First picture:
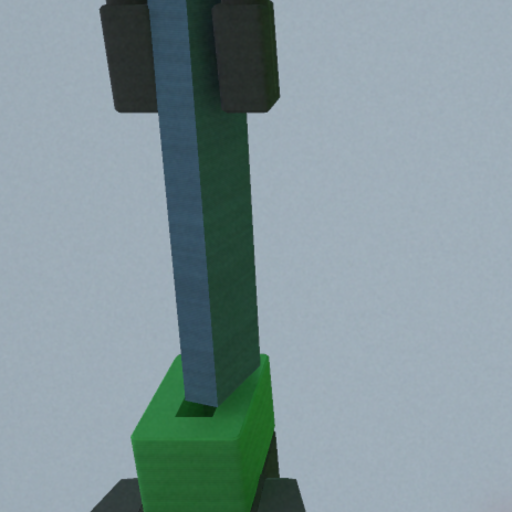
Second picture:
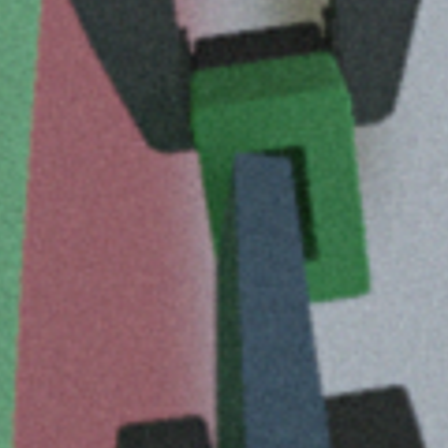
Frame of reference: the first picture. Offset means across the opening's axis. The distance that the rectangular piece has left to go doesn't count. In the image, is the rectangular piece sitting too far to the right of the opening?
Yes
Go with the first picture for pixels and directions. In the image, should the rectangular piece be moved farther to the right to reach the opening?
No
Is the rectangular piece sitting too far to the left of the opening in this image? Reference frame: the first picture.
No
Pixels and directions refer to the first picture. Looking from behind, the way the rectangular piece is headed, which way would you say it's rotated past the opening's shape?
Clockwise.
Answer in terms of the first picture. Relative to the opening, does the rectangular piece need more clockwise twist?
No.
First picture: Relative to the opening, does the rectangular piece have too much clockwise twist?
Yes.
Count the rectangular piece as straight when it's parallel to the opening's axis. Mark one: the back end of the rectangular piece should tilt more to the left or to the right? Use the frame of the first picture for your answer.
left
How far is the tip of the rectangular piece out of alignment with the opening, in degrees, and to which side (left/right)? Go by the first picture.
2 degrees, left
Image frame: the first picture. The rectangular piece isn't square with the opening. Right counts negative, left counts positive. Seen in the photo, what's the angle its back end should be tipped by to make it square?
2°
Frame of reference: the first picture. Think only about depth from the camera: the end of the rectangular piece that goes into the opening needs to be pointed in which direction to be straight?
Away from the camera
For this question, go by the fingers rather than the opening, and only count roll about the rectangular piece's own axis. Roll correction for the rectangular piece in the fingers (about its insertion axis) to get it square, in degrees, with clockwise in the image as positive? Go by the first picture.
-17°
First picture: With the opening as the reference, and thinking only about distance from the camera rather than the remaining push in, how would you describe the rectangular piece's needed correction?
Further from the camera
